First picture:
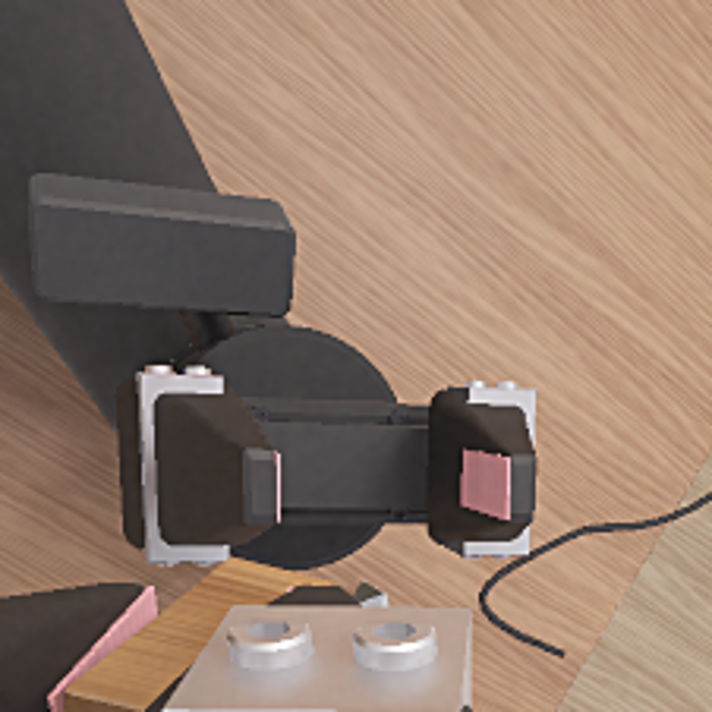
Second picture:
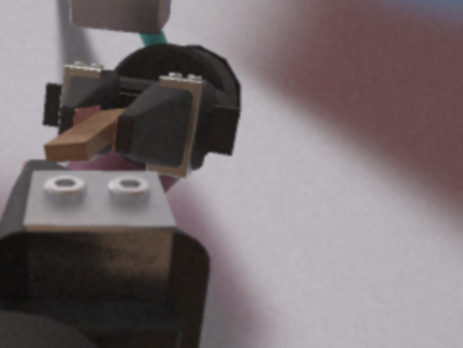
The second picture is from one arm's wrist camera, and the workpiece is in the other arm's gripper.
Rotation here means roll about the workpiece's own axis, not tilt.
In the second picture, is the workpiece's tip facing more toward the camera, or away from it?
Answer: toward
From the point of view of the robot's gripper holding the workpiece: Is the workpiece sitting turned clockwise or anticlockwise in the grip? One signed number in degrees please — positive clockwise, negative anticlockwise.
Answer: 14
